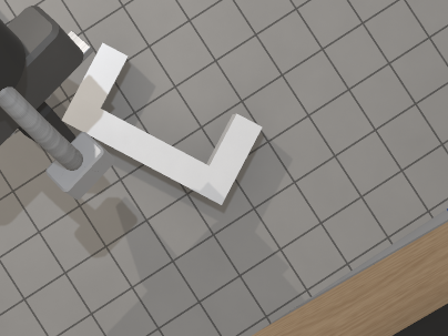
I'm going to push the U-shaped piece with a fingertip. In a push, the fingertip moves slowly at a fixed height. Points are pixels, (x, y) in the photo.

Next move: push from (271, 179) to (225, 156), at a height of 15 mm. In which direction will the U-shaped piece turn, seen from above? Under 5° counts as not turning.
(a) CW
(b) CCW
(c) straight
c
